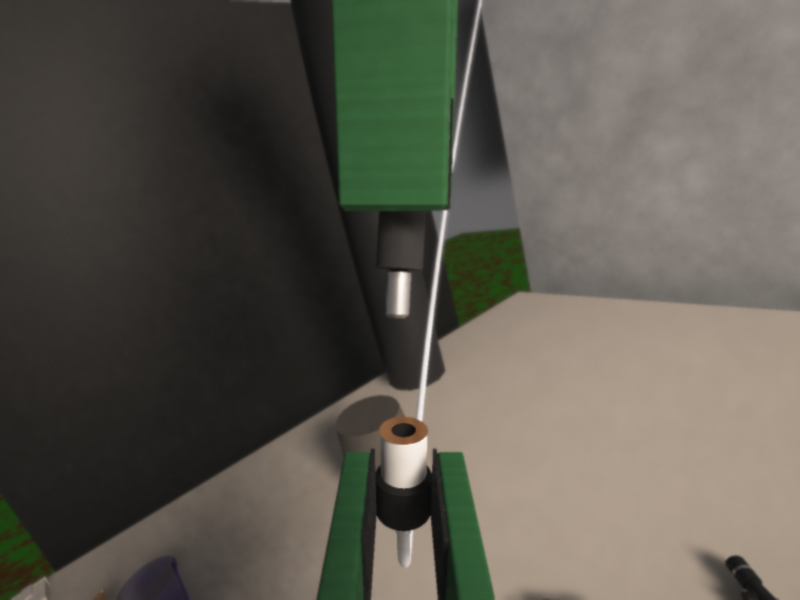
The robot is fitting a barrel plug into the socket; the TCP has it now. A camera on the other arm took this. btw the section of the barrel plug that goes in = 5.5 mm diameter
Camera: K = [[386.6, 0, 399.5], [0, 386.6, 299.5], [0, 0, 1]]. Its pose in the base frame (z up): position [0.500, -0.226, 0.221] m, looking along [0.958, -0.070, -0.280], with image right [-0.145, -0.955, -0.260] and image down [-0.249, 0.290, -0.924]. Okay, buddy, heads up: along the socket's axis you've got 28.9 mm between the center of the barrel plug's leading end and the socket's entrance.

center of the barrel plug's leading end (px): [396, 317]
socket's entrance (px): [403, 430]
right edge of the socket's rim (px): [416, 430]
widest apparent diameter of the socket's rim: 25 px
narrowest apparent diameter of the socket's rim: 14 px
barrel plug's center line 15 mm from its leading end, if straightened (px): [396, 251]
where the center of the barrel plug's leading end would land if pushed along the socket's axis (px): [396, 429]
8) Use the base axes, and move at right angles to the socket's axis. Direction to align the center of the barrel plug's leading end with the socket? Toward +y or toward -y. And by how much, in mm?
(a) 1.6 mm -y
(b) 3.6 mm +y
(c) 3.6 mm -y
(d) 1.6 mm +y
a
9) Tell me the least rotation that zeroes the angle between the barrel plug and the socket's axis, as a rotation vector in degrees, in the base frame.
[-5, -12, -3]
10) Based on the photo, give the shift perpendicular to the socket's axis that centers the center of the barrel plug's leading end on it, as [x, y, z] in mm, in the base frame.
[-0.4, -1.6, -0.4]
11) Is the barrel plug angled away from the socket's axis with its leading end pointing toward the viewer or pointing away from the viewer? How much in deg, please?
13° toward
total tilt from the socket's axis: 13°
